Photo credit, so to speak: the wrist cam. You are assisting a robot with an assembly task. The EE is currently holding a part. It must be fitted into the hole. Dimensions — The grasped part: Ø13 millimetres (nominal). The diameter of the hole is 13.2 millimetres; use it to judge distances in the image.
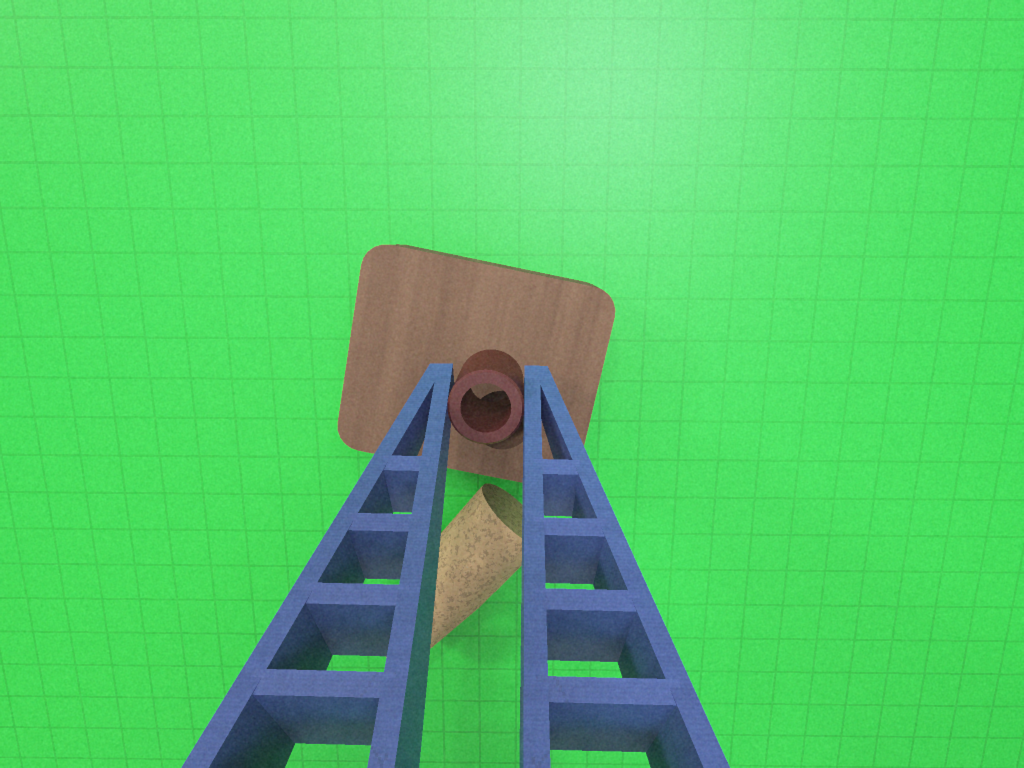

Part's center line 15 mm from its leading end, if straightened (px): [487, 399]
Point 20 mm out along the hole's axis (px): [499, 449]
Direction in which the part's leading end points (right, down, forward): [0.01, -0.22, 0.98]
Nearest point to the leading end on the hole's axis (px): [501, 431]
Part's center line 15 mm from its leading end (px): [487, 399]
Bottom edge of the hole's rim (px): [502, 449]
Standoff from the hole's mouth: 8.1 mm
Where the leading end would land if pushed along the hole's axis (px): [492, 373]

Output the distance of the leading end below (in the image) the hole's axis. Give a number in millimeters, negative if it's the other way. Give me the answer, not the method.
-10.4

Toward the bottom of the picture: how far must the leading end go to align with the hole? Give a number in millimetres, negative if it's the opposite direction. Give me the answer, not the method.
10.4
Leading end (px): [491, 381]
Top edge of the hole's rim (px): [501, 390]
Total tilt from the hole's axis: 0°
